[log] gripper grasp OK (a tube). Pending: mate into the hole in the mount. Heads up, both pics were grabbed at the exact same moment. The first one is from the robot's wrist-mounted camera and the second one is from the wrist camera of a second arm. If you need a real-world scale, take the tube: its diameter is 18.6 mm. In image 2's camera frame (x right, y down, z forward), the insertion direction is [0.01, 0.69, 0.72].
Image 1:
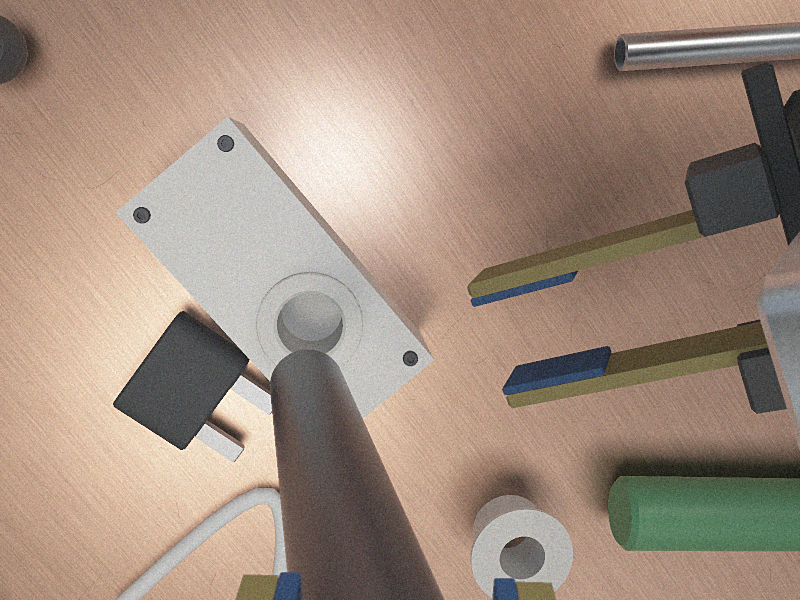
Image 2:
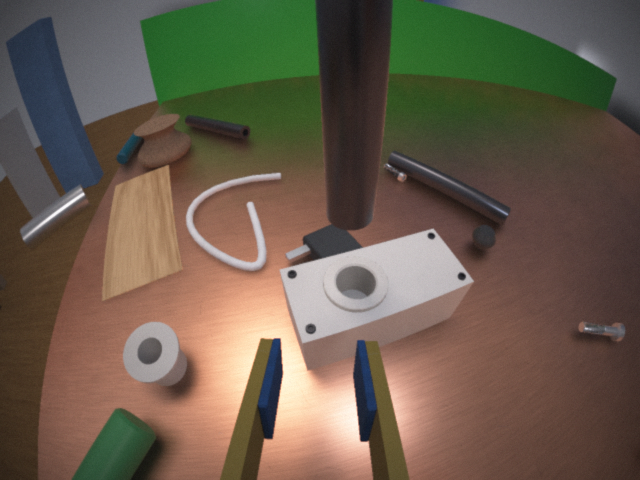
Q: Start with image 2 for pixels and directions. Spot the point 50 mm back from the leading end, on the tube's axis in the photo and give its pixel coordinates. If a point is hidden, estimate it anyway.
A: (353, 89)
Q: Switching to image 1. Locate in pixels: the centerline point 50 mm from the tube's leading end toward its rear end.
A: (326, 459)
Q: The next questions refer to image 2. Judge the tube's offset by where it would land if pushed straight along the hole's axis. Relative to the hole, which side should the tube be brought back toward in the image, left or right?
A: Right
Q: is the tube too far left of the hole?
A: yes
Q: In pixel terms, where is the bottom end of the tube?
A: (350, 212)
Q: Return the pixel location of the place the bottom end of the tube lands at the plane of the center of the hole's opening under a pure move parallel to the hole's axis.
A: (344, 277)
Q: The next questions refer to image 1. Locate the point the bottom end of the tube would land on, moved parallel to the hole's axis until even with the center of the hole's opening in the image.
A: (311, 345)
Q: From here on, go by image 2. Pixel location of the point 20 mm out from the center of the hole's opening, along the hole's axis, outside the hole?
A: (359, 254)
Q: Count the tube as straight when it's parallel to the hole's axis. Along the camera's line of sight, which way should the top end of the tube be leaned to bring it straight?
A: Away from the camera
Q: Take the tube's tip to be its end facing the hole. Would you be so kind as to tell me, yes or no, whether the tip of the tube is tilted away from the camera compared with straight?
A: Yes
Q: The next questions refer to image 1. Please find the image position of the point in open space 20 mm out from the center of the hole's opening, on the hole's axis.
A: (307, 341)
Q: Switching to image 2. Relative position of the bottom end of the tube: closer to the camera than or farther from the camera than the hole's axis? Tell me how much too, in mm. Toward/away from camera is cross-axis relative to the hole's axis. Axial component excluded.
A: farther, 0.9 mm
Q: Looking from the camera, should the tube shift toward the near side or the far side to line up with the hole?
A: Near side
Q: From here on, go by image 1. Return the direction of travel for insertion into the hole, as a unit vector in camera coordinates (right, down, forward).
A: [-0.09, -0.18, 0.98]
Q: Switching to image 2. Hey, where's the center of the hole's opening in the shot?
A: (356, 280)
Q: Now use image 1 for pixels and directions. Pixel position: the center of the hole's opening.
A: (309, 326)
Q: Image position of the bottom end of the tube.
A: (307, 385)
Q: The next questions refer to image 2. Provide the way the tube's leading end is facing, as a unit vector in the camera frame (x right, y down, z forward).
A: [0.05, 0.62, 0.79]
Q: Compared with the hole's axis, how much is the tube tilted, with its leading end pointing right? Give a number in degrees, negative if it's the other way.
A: +1
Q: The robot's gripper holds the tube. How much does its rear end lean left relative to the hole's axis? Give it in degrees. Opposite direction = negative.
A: +1
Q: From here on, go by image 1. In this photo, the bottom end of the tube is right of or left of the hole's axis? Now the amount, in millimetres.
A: right, 0.3 mm
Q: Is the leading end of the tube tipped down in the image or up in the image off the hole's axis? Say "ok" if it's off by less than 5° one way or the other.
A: ok
